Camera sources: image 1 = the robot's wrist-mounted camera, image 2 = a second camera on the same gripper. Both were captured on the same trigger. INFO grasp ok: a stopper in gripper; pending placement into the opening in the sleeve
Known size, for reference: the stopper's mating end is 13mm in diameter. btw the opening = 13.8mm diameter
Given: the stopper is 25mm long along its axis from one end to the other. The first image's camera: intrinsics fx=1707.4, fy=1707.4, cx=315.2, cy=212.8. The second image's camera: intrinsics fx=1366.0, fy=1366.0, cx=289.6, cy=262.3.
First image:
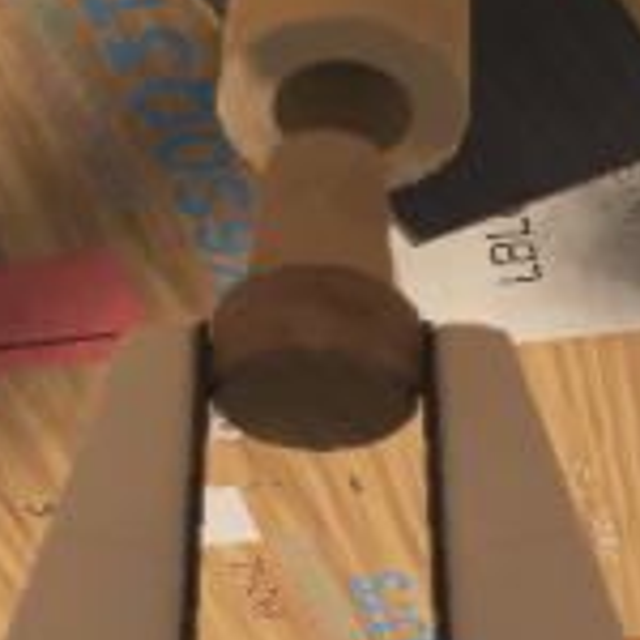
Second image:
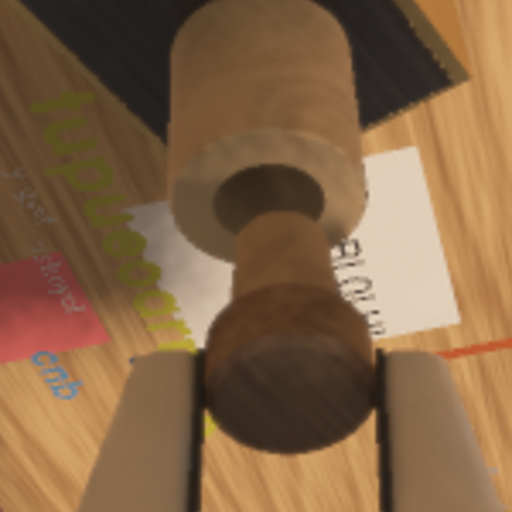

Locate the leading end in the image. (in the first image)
x=326, y=165
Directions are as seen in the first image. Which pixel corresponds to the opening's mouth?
x=342, y=112
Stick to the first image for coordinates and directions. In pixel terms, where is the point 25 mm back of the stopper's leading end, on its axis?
x=313, y=404
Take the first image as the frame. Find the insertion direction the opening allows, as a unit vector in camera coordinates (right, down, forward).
[0.05, -0.75, 0.66]
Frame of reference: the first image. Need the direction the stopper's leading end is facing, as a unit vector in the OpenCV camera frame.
[0.05, -0.83, 0.55]
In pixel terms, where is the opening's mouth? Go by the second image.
x=269, y=204
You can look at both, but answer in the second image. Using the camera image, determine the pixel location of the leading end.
x=281, y=247
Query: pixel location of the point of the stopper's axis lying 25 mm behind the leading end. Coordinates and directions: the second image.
x=291, y=399
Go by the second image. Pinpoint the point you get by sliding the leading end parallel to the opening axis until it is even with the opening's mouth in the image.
x=278, y=204
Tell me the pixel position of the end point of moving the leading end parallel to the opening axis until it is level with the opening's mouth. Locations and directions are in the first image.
x=330, y=110
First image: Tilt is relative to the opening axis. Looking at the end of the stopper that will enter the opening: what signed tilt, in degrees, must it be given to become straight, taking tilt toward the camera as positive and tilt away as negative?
-8°
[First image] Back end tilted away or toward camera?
away
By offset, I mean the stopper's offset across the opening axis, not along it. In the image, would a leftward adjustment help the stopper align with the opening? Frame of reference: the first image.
No
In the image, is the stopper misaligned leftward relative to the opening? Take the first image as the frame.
Yes
